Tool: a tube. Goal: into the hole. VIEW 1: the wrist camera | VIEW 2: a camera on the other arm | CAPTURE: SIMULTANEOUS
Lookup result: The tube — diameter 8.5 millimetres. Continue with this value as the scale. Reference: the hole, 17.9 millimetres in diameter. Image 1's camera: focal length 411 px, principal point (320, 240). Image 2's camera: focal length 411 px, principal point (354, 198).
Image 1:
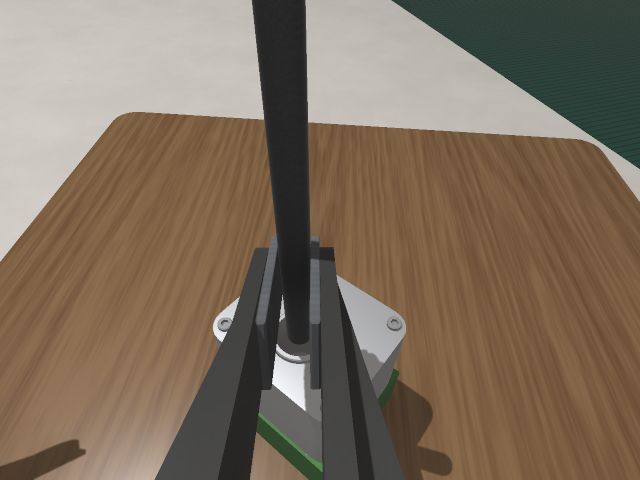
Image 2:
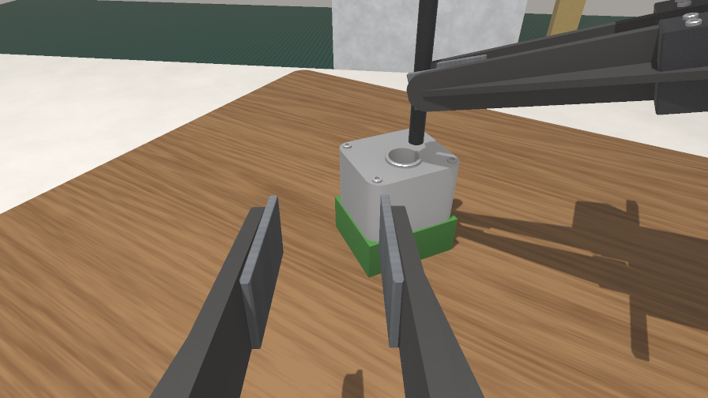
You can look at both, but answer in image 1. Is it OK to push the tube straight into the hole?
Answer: No. Move the tube 6.4 mm to the far side. Then slide it straight in.
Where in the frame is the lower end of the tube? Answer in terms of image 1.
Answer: (299, 333)
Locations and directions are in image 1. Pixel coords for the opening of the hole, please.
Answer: (299, 333)
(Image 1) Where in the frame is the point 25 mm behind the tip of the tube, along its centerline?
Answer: (296, 286)
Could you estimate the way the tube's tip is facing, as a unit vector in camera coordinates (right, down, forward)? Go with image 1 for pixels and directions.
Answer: [0.00, 0.70, 0.72]
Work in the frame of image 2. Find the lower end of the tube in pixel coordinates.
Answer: (415, 141)
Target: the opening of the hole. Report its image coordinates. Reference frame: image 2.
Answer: (403, 155)
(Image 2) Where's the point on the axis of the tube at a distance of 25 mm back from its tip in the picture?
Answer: (419, 99)
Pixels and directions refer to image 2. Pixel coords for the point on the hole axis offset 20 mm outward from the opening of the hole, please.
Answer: (406, 124)
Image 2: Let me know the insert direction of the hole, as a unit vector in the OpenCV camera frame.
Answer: [0.00, 0.80, 0.60]
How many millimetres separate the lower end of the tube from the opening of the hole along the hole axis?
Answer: 10.9 mm
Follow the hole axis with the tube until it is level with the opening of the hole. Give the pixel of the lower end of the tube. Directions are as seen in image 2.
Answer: (414, 158)
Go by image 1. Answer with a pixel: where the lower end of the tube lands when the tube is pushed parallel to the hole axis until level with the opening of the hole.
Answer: (299, 349)
